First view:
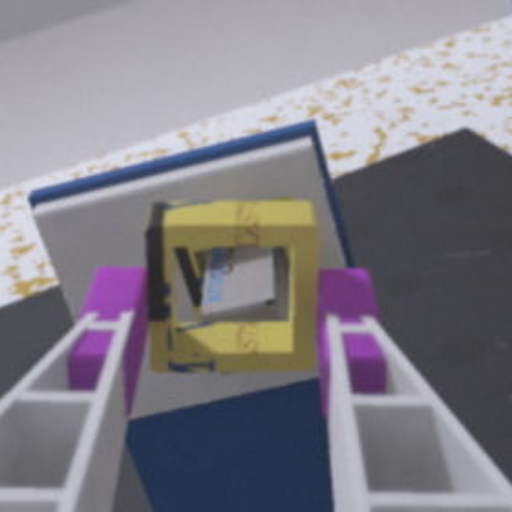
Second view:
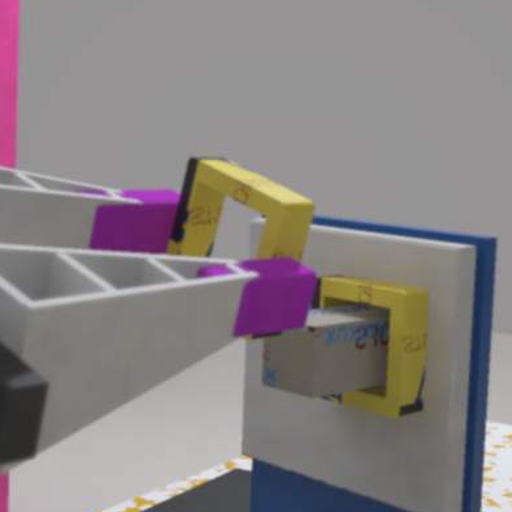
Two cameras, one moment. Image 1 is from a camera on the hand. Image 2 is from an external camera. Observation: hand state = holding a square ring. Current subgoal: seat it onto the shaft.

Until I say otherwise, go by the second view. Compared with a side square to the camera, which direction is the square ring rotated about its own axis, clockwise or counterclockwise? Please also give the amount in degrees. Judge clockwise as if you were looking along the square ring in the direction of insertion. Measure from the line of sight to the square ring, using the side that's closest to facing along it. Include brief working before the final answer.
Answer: Across its leading end, its midline runs from (234, 309) to (267, 178)
Square to the camera, that would run from (254, 315) to (246, 174)
So it's rolled about 24° clockwise
Answer: Clockwise, 24°
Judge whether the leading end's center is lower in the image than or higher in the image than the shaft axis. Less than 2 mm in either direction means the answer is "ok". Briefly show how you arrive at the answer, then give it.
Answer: Leading end at (250, 245), shaft at (287, 356)
Gap along the axis ≈ 15.8 mm
Pushed straight on, it lands at (307, 241)
Its miss has a component of 112.0 px up in the image
Scale that way ≈ 4.91 px/mm
Offset = 112.0 / 4.91 = 22.8 mm
Answer: Higher
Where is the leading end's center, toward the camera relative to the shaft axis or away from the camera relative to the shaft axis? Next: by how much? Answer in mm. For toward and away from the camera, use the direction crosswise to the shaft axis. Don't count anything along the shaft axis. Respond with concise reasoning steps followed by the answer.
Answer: The second view: leading end at (250, 245), shaft at (287, 356)
The first view: leading end at (232, 272), shaft at (247, 337)
Let g be the gap along the axis, d the offset away from the second view's camera, and s the offset downward in the second view
s ≈ -22.8 mm
In the second view it looks 3.7 mm out along the axis: 0.72 g + 0.7 d + 0.05 s = 3.7
In the first view it looks -2.7 mm across the axis (right is positive): -0.88 d + 0.48 s = -2.7
Solving: g = 15.8 mm, d = -9.4 mm
Answer: Toward, 9.4 mm
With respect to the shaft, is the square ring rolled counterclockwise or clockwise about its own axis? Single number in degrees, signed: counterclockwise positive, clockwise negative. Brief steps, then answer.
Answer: Across its leading end, its midline runs from (234, 309) to (267, 178)
Matched to the shaft, that would run from (247, 314) to (254, 174)
So it's rolled about 16° clockwise
Answer: -16
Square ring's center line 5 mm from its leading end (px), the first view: (232, 289)
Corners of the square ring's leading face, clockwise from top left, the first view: (149, 201), (314, 200), (310, 340), (154, 342)
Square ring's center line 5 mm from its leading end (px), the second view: (231, 246)
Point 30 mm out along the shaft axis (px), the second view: (175, 374)
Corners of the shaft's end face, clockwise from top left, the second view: (264, 315), (314, 326), (311, 398), (261, 384)
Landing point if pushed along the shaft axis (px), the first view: (234, 226)
